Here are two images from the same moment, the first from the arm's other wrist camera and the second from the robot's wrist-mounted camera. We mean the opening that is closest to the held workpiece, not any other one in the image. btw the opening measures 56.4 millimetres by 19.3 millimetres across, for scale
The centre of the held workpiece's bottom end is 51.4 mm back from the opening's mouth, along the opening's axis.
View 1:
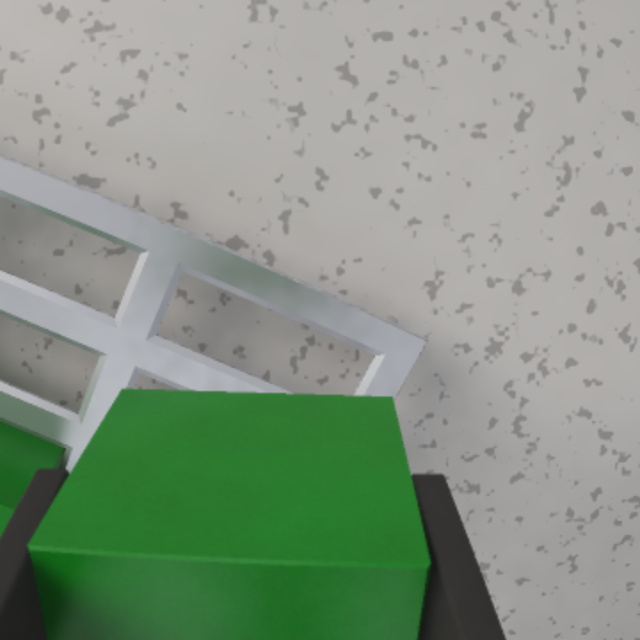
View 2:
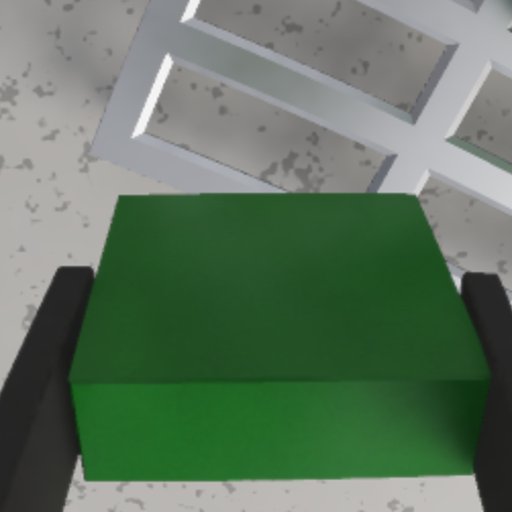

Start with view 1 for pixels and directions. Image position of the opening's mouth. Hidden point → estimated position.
(265, 346)

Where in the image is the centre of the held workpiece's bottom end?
(255, 431)

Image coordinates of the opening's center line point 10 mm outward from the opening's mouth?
(265, 360)

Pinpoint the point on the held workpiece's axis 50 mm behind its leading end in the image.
(231, 574)

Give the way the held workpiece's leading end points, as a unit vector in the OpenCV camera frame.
[0.04, -0.40, 0.92]

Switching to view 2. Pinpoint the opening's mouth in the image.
(265, 144)

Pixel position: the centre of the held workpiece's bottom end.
(267, 234)

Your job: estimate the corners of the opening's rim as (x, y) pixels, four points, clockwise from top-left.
(172, 63), (387, 157), (351, 221), (142, 134)

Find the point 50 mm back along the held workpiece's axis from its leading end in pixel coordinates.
(279, 393)

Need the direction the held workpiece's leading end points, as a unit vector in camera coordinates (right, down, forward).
[-0.03, -0.58, 0.81]

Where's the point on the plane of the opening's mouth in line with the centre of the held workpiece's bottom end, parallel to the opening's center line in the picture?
(271, 144)

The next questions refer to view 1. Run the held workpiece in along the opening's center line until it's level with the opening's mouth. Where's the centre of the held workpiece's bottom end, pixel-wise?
(260, 346)

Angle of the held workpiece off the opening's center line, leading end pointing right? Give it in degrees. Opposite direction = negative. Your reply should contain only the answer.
3

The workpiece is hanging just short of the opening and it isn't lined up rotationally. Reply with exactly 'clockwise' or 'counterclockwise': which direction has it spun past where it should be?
counterclockwise

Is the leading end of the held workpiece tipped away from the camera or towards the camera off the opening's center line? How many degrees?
away, 1°
